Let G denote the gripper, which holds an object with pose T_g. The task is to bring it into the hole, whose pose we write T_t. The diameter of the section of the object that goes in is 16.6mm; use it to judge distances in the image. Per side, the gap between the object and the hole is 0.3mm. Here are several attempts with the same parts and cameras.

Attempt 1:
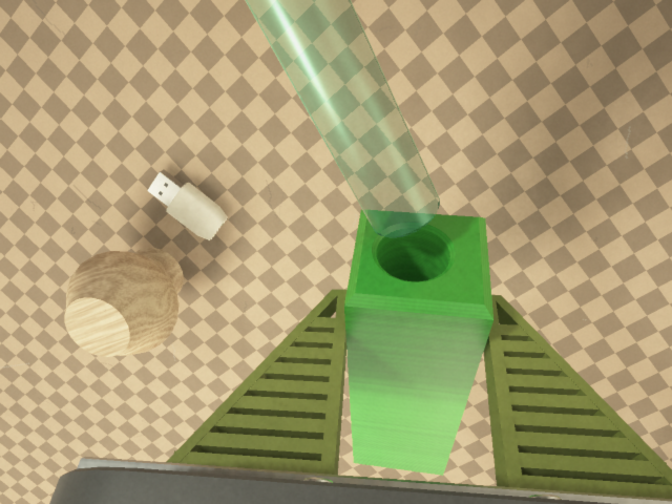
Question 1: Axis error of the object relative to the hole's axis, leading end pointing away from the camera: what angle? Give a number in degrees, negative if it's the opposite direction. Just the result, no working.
-7
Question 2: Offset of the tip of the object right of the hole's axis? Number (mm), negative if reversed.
-2.1
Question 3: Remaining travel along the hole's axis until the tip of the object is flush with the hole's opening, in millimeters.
5.9 mm

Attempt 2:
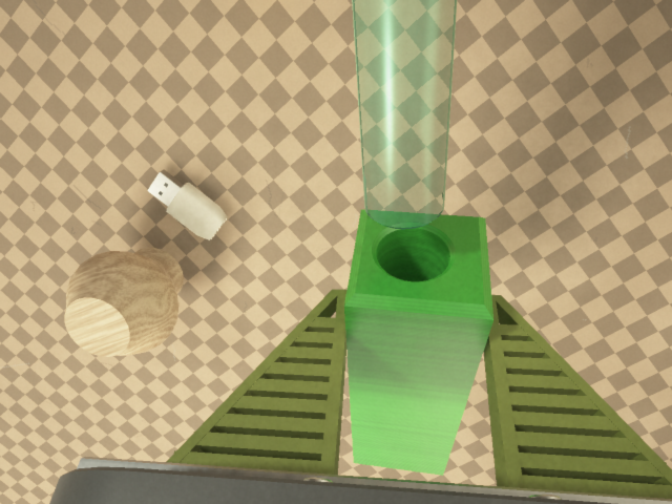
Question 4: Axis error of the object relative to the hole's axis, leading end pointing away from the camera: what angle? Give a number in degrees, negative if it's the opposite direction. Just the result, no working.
-8
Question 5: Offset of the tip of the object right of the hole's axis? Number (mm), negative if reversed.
-2.8
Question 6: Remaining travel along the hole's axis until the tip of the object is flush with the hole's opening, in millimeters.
13.9 mm

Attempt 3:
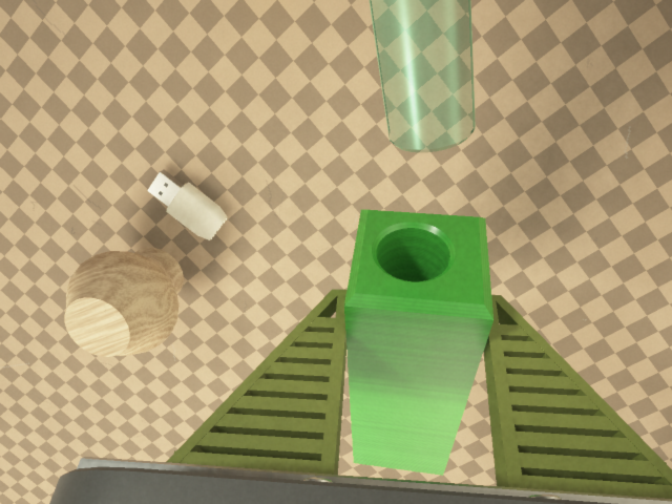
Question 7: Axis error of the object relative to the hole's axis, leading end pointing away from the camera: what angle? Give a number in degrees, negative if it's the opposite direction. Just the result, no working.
-9
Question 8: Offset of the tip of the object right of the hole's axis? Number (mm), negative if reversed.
+1.3
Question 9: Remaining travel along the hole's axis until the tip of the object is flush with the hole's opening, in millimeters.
28.3 mm

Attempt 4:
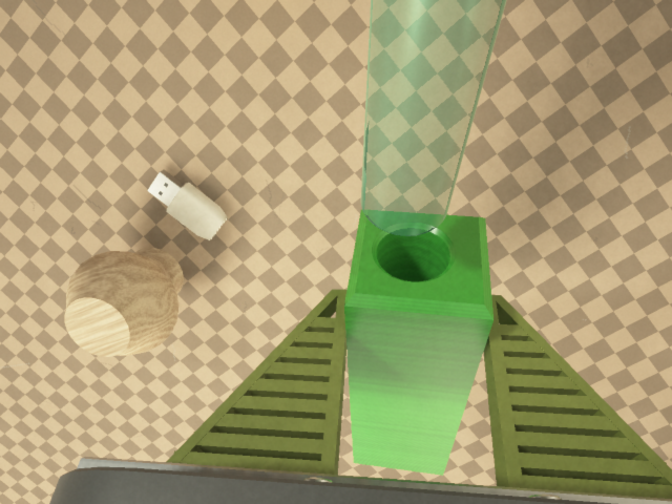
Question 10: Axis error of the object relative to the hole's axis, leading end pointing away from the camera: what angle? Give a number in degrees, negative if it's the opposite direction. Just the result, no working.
+8
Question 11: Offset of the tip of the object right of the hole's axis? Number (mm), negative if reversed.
-2.8
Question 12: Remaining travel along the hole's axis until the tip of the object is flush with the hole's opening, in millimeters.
20.7 mm

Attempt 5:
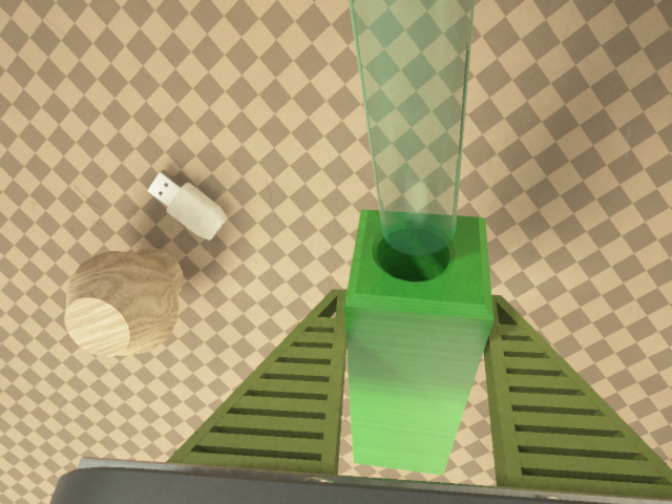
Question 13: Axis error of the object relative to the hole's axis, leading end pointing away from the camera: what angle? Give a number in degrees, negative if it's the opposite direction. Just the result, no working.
+12
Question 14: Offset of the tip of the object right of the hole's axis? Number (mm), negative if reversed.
+0.6
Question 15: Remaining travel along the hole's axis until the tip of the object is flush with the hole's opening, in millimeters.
5.1 mm

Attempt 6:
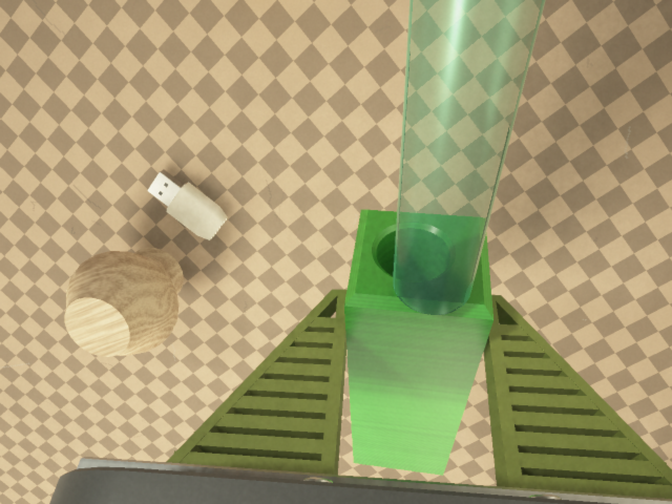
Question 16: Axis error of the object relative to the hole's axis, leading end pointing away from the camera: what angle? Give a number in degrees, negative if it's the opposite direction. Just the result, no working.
+1
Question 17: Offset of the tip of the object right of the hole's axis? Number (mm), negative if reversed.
+4.9
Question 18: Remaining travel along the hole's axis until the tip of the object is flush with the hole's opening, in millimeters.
0.5 mm

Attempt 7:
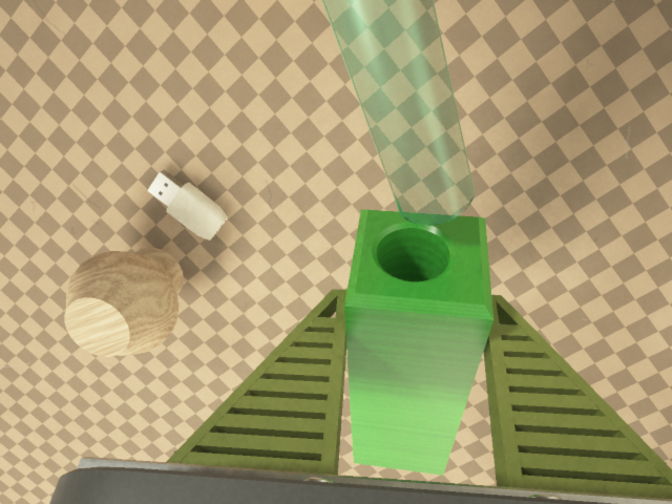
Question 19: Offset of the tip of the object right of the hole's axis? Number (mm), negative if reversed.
+3.8
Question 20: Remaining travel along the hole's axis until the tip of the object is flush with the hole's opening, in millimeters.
12.3 mm

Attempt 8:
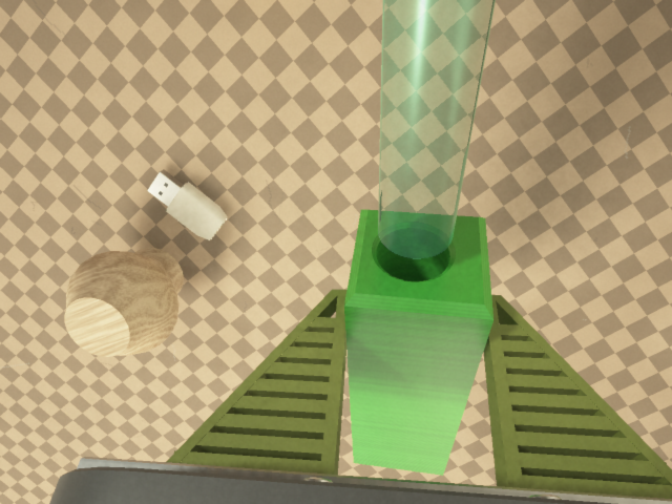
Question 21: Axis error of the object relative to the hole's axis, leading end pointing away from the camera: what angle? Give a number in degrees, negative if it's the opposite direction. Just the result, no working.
0
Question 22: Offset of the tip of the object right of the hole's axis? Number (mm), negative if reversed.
0.0
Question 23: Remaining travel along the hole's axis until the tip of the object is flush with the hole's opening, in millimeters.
5.3 mm
